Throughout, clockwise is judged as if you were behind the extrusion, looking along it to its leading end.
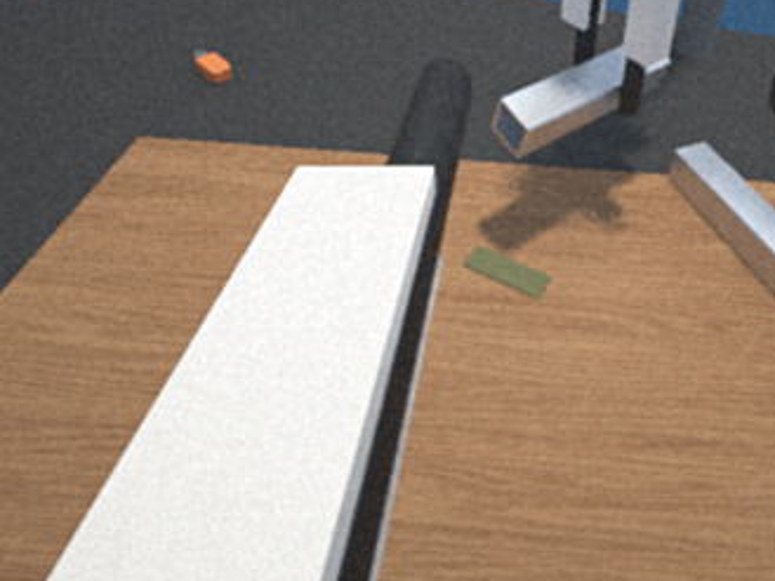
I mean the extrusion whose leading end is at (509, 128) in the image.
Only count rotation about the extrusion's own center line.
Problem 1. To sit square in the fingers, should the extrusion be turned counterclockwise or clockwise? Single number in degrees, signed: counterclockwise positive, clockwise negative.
-16.6
